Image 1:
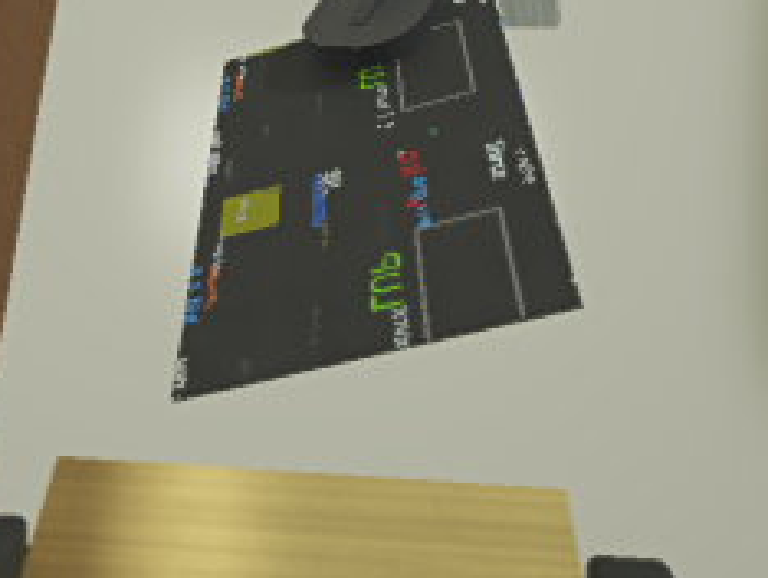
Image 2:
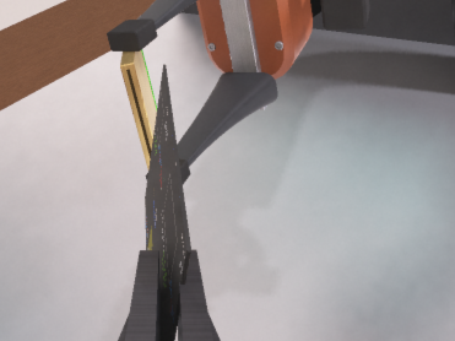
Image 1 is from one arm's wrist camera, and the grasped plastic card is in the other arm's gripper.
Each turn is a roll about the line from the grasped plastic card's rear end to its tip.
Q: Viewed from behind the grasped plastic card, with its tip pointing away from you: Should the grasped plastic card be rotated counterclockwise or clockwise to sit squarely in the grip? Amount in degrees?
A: counterclockwise, 8°
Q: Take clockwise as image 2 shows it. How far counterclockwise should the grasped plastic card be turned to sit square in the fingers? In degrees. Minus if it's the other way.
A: 8
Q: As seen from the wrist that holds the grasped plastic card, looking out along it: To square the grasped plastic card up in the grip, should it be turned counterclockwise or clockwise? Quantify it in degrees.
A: counterclockwise, 8°
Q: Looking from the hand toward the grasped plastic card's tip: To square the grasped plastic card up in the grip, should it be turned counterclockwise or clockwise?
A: counterclockwise
